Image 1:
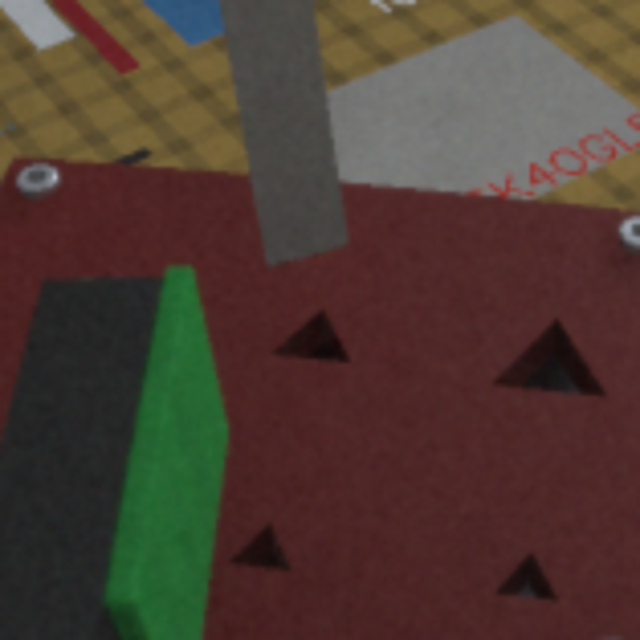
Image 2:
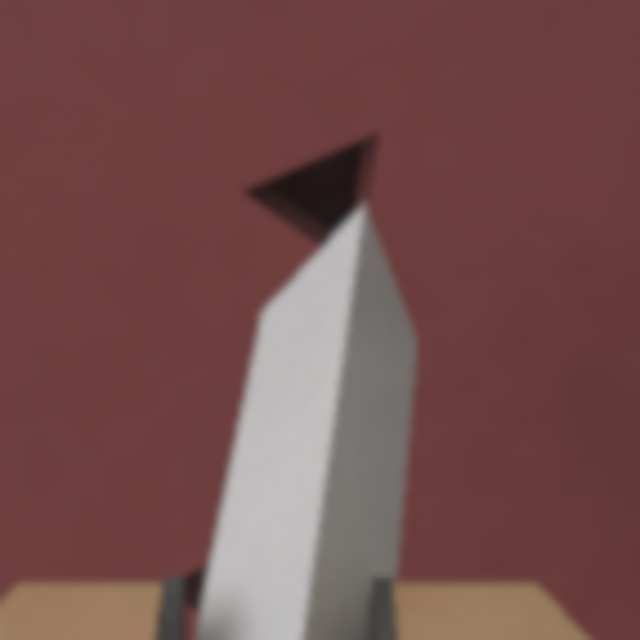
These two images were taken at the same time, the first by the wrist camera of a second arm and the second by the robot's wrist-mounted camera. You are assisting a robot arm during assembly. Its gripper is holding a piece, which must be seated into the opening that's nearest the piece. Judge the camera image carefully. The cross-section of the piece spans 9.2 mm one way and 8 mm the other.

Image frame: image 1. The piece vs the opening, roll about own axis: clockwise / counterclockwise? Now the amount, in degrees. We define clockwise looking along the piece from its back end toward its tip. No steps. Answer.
27 deg counterclockwise
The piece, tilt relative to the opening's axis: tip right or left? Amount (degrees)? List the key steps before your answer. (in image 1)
Tip at (302, 246)
20 mm back along its center line: (275, 85)
If it were straight, that would be at (293, 102)
The difference has a component of 17.1 px left
At about 9.86 px/mm, that's 17.1 / 9.86 = 1.7 mm
Its back end leans asin(1.7 / 20) = 5° that way, so its tip points right
Final answer: 5 deg right
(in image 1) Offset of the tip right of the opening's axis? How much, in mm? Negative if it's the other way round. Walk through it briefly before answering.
Tip at (302, 246), opening at (314, 341)
Gap along the axis ≈ 15.0 mm
Pushed straight in, it lands at (309, 340)
Its miss has a component of 5.3 px left
Scale that way ≈ 8.57 px/mm
Offset = 5.3 / 8.57 = 0.6 mm
Final answer: -0.6
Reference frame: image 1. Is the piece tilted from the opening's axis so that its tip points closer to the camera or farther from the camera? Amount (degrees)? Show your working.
If it were straight, the piece would be seen about 47° from end-on
It's seen about 57° from end-on
Its back end leans 57 - 47 = 10° farther from the camera, so its tip points closer to the camera
Final answer: 10 deg closer
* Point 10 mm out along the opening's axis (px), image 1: (310, 280)
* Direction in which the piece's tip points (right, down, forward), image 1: [0.07, 0.75, 0.66]
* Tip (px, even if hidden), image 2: (348, 282)
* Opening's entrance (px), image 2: (326, 199)
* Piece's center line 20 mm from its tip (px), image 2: (325, 441)
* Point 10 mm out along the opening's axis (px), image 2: (342, 246)
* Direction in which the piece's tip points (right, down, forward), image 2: [0.08, -0.38, 0.92]
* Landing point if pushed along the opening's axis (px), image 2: (324, 208)
